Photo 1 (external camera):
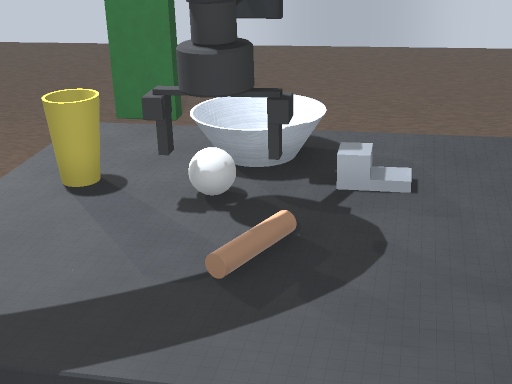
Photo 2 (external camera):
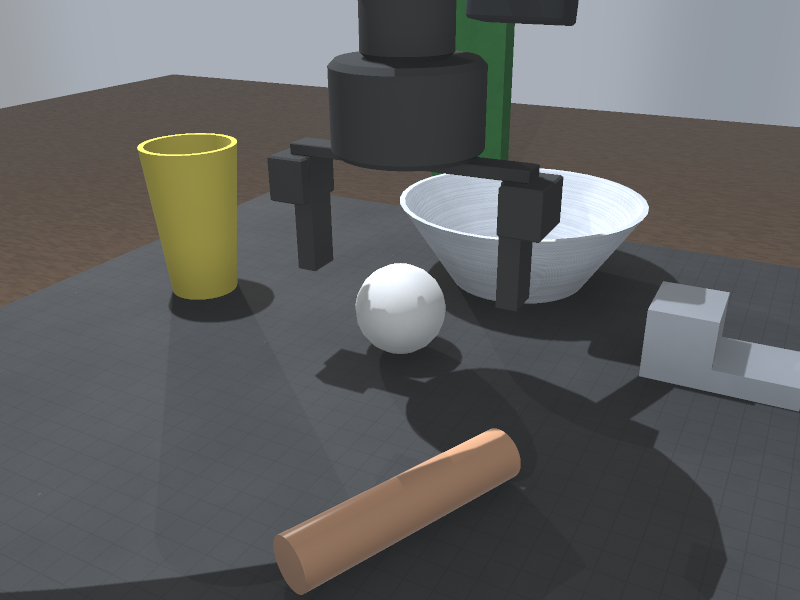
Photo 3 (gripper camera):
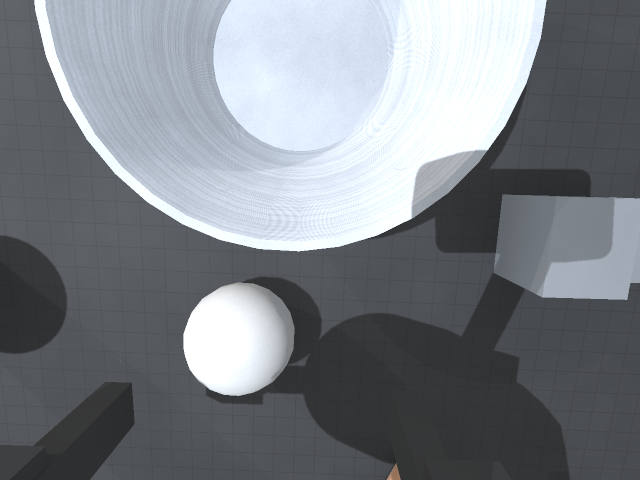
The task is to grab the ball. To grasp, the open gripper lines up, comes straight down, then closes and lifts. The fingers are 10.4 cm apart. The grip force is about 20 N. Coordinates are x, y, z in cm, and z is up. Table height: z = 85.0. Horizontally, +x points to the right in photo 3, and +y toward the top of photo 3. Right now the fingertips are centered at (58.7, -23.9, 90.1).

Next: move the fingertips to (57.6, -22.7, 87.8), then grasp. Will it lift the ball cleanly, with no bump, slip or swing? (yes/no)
yes

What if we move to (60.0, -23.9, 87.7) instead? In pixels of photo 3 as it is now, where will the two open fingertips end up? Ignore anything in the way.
(190, 370) and (408, 377)

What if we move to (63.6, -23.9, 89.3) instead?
(259, 391) and (501, 399)
